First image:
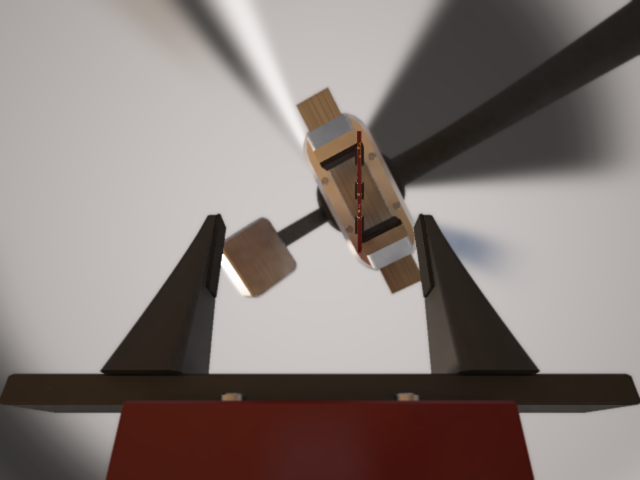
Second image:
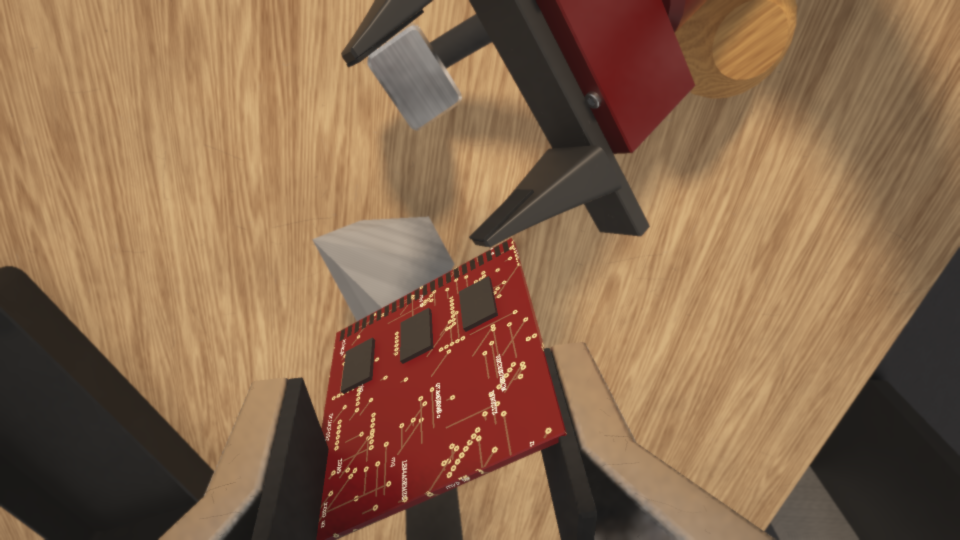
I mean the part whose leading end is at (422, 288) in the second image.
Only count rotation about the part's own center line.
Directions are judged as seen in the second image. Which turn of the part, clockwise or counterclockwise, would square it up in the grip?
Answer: clockwise
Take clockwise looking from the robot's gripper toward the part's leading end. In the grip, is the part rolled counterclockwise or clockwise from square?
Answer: counterclockwise
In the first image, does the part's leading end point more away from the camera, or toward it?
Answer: toward
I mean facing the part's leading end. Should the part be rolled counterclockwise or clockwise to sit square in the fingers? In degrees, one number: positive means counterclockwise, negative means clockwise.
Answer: 26
